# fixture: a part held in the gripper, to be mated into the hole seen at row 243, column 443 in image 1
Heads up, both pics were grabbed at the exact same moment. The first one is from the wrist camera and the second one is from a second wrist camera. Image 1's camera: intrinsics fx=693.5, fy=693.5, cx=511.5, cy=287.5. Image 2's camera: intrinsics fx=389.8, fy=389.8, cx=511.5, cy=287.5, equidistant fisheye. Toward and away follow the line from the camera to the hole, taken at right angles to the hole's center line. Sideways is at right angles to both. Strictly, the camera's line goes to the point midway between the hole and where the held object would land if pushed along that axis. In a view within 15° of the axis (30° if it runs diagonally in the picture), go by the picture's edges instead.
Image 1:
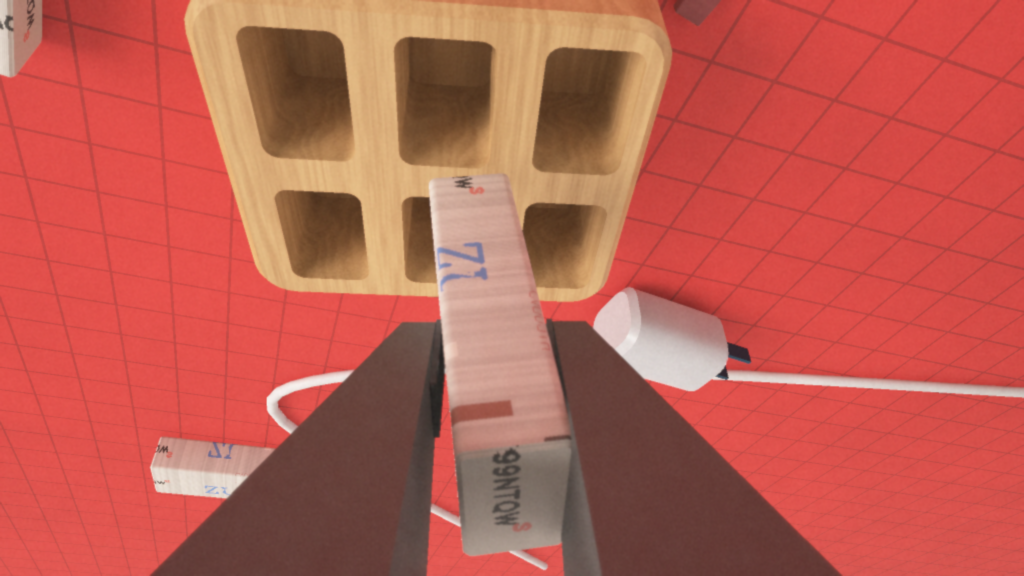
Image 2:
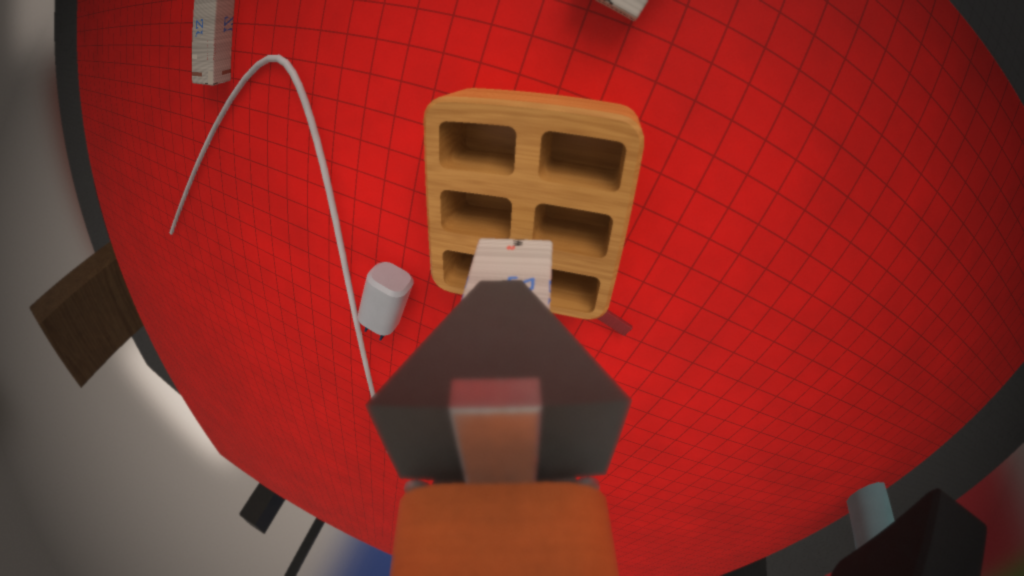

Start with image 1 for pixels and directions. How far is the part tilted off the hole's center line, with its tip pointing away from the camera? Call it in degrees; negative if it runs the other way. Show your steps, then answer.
If it were straight, the part would be seen about 46° from end-on
It's seen about 37° from end-on
Its tail end leans 46 - 37 = 9° closer to the camera, so its tip points farther from the camera
Answer: 9
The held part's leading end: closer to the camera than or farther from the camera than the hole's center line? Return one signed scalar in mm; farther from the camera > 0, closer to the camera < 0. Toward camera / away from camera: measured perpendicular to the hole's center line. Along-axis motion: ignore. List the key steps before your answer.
Image 1: tip at [470, 228], hole at [443, 243]
Image 2: tip at [515, 255], hole at [474, 215]
Let g be the gap along the axis, d the offset away from image 1's camera, and s the offset to the right in image 1
s ≈ 6.5 mm
In image 1 it looks -3.7 mm out along the axis: 0.73 g + 0.68 d - 0.02 s = -3.7
In image 2 it looks 22.7 mm across the axis (right is positive): -0.83 d + 0.56 s = 22.7
Solving: g = 16.5 mm, d = -23.0 mm
Answer: -23.0
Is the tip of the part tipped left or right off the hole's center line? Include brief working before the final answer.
Tip at [470, 228]
50 mm back along its center line: [499, 405]
If it were straight, that would be at [465, 431]
The difference has a component of 31.0 px right
At about 5.75 px/mm, that's 31.0 / 5.75 = 5.4 mm
Its tail end leans asin(5.4 / 50) = 6° that way, so its tip points left
Answer: Left
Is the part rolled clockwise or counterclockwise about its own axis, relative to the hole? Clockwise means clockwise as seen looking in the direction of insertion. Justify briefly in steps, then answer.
Across its tip, its midline runs from [436, 231] to [505, 226]
Matched to the hole, that would run from [436, 229] to [504, 228]
So it's rolled about 4° counterclockwise
Answer: Counterclockwise
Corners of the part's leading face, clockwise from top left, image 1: [432, 179], [504, 174], [505, 272], [440, 277]
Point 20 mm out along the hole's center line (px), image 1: [439, 303]
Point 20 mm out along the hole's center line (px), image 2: [458, 235]
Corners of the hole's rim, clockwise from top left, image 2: [439, 188], [512, 198], [509, 242], [441, 230]
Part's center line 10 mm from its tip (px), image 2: [513, 271]
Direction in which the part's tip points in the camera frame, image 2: [0.10, -0.66, 0.74]
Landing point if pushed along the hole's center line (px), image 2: [525, 237]
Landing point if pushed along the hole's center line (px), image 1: [472, 178]
